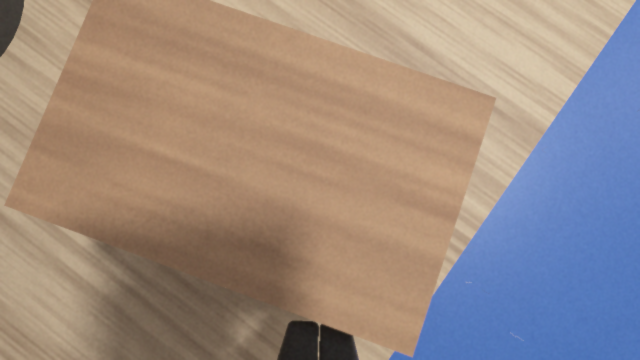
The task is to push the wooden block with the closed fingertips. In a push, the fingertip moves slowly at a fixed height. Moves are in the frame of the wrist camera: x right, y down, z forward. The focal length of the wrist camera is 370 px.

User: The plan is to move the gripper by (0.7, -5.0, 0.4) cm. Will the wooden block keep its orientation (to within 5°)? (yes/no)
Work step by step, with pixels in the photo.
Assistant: The push goes from (318, 354) to (339, 195).
In the photo, it goes mostly up.
The center of mass is at (276, 172).
The push's line passes right of the center of mass.
Pushing up, right of the center of mass, turns it counterclockwise.
Answer: no
